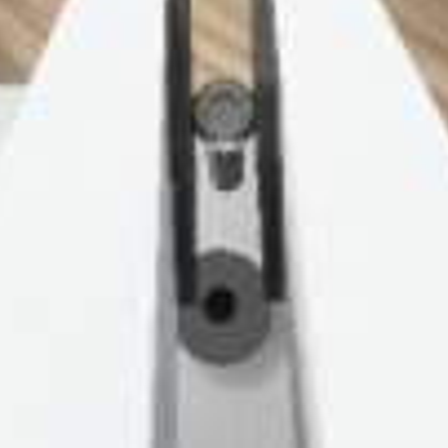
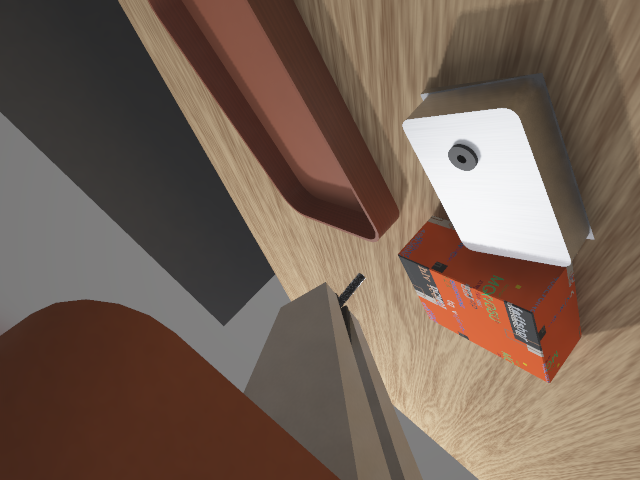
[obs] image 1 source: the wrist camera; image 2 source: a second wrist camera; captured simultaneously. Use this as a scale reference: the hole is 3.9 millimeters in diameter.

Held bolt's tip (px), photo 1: (226, 174)
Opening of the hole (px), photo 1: (220, 305)
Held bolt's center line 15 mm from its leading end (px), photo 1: (224, 126)
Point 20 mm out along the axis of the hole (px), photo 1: (218, 270)
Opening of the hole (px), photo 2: (461, 159)
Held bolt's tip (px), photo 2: (361, 275)
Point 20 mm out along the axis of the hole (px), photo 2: (432, 194)
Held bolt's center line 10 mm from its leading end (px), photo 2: (343, 298)
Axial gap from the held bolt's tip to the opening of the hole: 61.2 mm
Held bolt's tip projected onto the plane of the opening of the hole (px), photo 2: (460, 156)
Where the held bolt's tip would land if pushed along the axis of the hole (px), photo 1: (231, 304)

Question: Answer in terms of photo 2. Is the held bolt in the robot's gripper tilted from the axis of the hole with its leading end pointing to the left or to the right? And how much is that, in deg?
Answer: 0.0°

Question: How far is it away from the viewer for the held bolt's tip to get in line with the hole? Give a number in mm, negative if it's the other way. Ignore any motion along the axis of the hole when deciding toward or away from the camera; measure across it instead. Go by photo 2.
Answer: +0.6
